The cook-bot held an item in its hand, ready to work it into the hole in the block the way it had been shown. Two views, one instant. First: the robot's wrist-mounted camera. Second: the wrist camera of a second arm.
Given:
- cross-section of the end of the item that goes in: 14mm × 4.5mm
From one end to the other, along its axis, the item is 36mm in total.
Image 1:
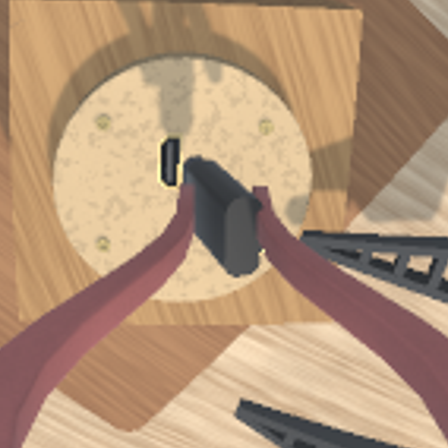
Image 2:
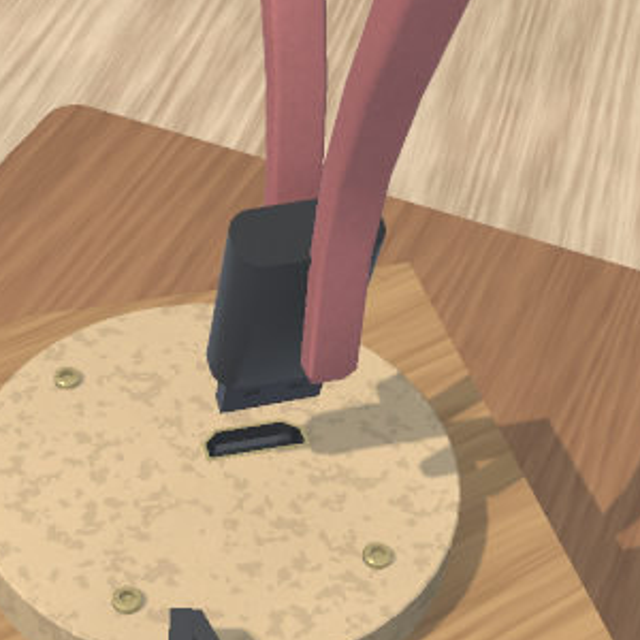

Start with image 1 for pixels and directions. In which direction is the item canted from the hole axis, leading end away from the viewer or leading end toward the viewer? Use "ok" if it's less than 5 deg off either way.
ok
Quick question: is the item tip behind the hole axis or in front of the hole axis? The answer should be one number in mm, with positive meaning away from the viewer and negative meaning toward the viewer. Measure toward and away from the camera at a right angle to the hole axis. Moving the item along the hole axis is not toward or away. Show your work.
Image 1: leading end at (190, 182), hole at (169, 162)
Image 2: leading end at (265, 391), hole at (253, 438)
Let g be the gap along the axis, d the offset away from image 1's camera, and s the offset to the right in image 1
s ≈ 4.7 mm
In image 1 it looks 5.3 mm out along the axis: 0.3 g + 0.95 d - 0.04 s = 5.3
In image 2 it looks 6.5 mm out along the axis: 0.7 g - 0.33 d - 0.64 s = 6.5
Solving: g = 14.2 mm, d = 1.3 mm
So: 1.3
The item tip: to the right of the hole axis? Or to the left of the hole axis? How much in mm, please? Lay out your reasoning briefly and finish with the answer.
Leading end at (190, 182), hole at (169, 162)
Gap along the axis ≈ 14.3 mm
Pushed straight in, it lands at (187, 165)
Its miss has a component of 17.5 px to the right
Scale that way ≈ 3.74 px/mm
Offset = 17.5 / 3.74 = 4.7 mm
So: 4.7 mm right
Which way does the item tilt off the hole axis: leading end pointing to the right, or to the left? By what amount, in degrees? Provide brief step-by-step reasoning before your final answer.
Leading end at (190, 182)
30 mm back along its center line: (234, 227)
If it were straight, that would be at (197, 228)
The difference has a component of 36.9 px to the right
At about 4.75 px/mm, that's 36.9 / 4.75 = 7.8 mm
Its rear end leans asin(7.8 / 30) = 15° that way, so its leading end points to the left
So: 15 deg left
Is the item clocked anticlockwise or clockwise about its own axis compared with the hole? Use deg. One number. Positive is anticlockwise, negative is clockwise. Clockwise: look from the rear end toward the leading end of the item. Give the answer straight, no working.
1
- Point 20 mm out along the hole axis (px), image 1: (171, 187)
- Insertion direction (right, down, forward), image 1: [-0.07, -0.20, 0.98]
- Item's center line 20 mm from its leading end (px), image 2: (287, 308)
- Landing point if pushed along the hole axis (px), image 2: (258, 462)
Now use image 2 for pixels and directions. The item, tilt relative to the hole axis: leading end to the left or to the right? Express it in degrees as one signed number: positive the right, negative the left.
-5
